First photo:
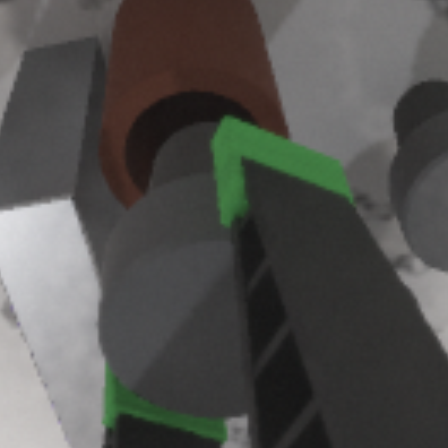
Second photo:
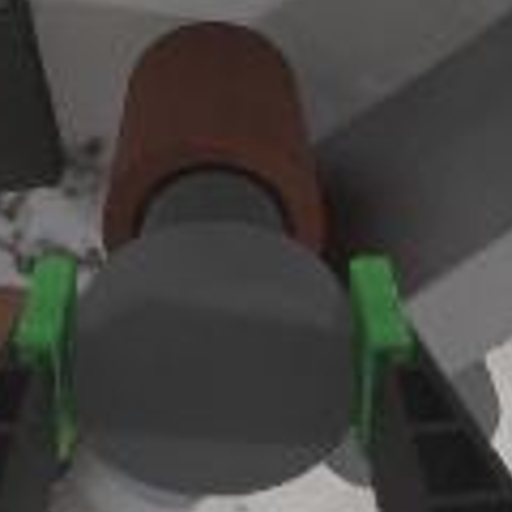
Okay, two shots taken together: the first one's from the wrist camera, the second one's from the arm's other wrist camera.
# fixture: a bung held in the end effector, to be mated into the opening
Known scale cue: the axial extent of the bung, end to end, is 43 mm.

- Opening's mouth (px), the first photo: (195, 154)
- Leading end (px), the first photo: (210, 172)
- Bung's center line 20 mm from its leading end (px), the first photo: (216, 239)
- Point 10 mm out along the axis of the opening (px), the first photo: (197, 184)
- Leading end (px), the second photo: (213, 229)
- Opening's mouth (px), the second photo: (212, 233)
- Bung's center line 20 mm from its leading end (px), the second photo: (213, 300)
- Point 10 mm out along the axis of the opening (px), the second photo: (212, 266)
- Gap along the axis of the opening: 4 mm
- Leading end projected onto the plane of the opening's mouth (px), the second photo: (213, 217)
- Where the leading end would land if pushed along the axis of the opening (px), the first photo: (209, 160)
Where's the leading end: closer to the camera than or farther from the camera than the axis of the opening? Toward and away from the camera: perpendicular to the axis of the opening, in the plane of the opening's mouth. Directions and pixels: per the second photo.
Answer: Closer
